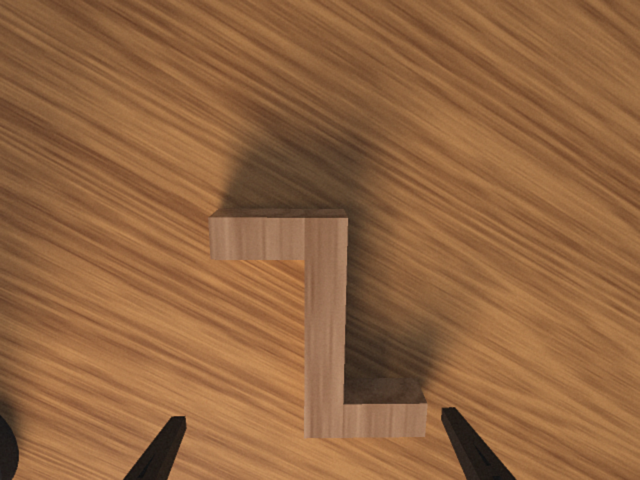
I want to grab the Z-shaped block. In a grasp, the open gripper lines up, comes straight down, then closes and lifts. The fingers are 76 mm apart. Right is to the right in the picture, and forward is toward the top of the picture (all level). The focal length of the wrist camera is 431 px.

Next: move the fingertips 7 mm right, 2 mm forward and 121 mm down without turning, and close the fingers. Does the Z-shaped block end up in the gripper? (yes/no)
yes
